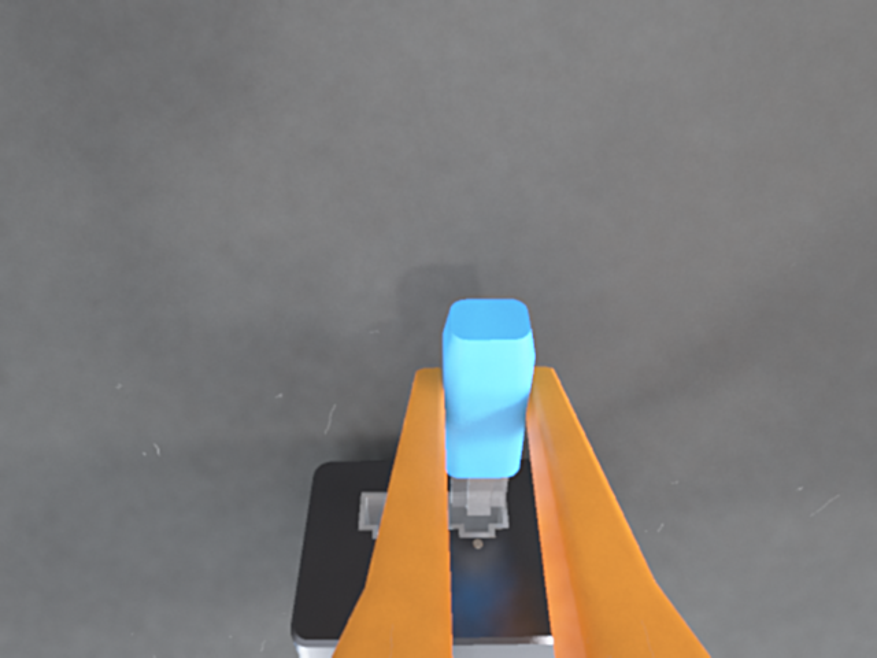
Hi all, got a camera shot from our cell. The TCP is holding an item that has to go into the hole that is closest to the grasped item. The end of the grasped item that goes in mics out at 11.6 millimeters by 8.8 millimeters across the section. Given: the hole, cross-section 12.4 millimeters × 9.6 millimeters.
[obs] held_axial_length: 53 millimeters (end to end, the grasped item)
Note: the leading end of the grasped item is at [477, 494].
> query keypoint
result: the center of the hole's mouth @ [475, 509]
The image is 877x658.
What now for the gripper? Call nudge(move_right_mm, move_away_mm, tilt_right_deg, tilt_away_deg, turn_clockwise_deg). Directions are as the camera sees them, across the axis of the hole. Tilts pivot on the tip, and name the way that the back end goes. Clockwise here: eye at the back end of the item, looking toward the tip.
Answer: nudge(-0.1, 0.9, 0, 0, 0)
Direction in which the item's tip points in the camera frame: [0.00, 0.74, 0.68]
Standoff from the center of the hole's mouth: 7.9 mm
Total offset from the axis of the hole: 0.9 mm
